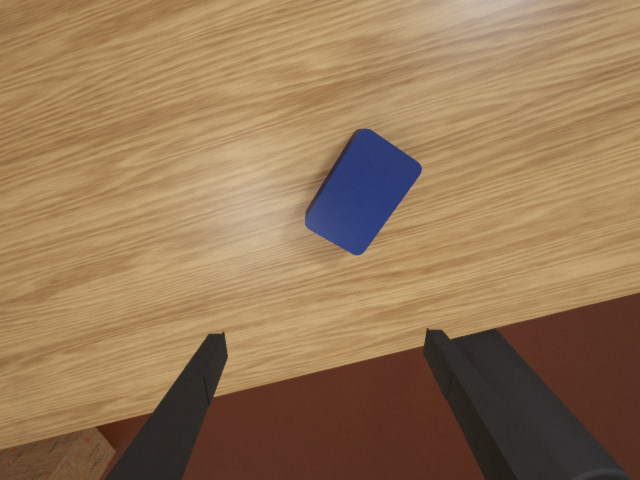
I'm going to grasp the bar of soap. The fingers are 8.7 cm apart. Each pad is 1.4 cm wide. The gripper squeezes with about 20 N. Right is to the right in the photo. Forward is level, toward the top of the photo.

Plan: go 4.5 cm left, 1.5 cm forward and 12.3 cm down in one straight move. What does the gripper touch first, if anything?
The bar of soap
